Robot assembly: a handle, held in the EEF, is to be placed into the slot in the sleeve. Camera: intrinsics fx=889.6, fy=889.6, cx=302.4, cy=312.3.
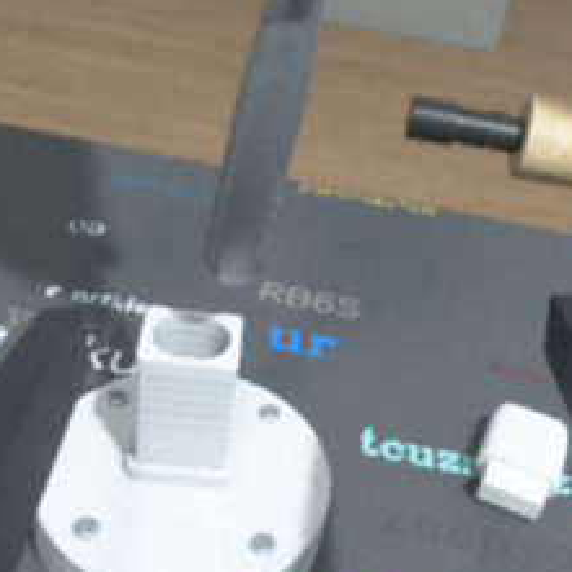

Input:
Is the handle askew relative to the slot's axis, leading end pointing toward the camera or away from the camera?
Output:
toward

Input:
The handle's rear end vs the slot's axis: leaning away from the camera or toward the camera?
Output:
away

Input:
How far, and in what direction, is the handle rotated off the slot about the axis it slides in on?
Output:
7 degrees counterclockwise
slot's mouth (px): [191, 336]
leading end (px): [228, 276]
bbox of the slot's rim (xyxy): [151, 315, 231, 359]
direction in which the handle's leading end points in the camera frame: [-0.24, 0.80, 0.55]
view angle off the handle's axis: 58 deg

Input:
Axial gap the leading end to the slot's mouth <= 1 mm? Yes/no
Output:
no
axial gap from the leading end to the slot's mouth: 19 mm
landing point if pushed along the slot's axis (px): [222, 340]
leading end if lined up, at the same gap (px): [196, 272]
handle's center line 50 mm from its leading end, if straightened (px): [250, 70]
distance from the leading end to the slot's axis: 7 mm
